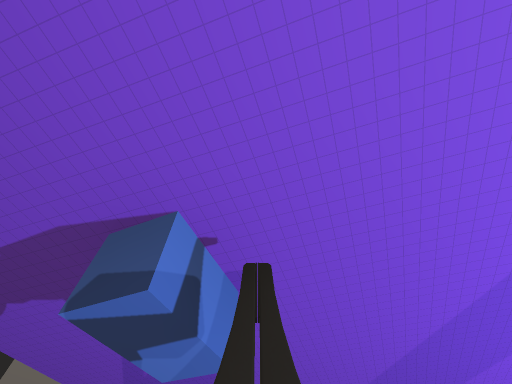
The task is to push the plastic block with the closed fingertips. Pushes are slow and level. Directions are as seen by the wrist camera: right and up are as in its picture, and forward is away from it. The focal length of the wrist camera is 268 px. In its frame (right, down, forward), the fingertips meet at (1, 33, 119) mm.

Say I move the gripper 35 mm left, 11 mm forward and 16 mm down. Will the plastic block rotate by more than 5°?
No
